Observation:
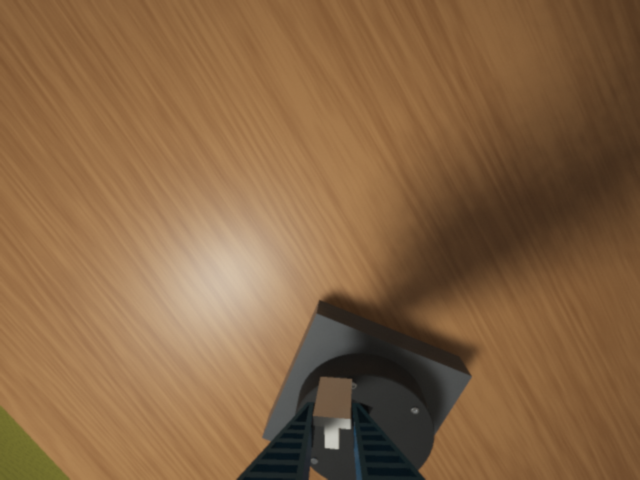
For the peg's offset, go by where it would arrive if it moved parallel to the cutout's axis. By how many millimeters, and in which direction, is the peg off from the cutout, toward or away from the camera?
26.6 mm toward the camera
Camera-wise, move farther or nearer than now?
Farther
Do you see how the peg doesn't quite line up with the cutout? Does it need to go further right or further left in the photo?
It needs to go further right.
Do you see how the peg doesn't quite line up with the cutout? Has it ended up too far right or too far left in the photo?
It's ended up too far left.
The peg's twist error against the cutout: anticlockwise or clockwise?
The twist error is anticlockwise.
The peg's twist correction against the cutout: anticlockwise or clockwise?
The twist correction is clockwise.
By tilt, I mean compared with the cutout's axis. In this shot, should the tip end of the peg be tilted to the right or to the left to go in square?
It should be tilted to the left.
